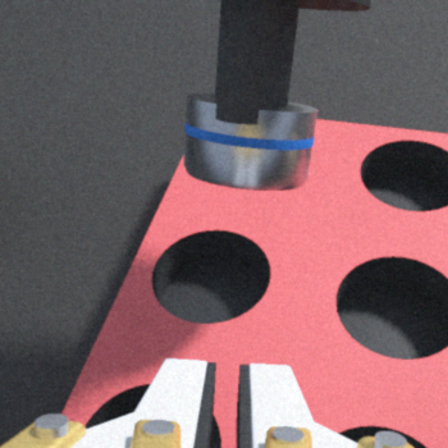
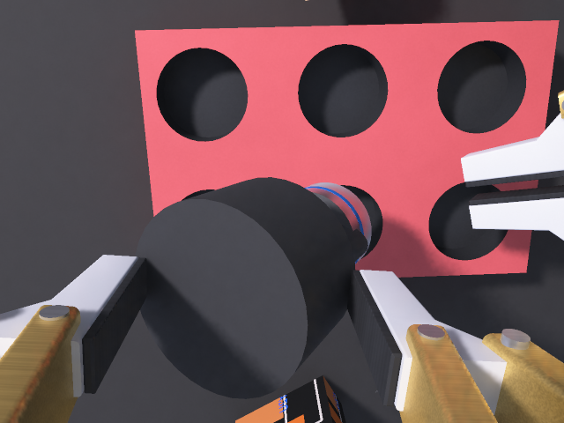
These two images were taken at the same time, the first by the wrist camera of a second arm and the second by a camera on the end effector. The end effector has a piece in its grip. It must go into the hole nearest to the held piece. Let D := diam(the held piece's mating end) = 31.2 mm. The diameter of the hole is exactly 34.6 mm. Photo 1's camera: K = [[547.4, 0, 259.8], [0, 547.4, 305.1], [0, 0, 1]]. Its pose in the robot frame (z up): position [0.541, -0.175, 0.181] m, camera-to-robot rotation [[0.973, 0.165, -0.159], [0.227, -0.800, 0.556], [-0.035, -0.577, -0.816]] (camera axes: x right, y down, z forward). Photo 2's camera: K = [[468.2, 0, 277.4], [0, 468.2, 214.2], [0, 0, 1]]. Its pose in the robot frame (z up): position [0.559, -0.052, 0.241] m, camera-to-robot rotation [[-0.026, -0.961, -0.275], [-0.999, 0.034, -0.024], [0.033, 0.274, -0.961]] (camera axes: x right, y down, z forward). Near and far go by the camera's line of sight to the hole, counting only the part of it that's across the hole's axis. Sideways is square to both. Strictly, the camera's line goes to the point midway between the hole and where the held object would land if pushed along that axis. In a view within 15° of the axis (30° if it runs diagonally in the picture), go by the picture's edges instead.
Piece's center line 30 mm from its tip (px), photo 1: (258, 43)
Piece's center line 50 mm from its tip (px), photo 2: (253, 275)
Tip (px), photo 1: (245, 175)
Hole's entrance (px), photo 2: (341, 226)
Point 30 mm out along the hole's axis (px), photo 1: (198, 197)
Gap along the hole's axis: 30.4 mm

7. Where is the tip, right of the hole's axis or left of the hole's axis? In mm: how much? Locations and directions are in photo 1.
Right, 12.4 mm

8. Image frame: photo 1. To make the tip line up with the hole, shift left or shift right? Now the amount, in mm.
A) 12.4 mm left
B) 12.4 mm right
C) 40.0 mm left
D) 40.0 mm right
A

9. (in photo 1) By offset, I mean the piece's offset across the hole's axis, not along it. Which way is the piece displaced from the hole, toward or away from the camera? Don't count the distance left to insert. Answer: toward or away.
away
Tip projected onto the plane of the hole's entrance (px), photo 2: (318, 203)
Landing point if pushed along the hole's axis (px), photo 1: (251, 254)
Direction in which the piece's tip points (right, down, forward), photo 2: [0.48, -0.23, 0.85]
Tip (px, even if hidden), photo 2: (329, 226)
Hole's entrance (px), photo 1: (211, 273)

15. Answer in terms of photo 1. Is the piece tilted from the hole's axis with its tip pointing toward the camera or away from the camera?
Toward
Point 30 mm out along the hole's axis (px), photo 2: (355, 251)

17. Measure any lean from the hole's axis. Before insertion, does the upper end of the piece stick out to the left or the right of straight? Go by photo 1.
right

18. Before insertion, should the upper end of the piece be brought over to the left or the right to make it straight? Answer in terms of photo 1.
left
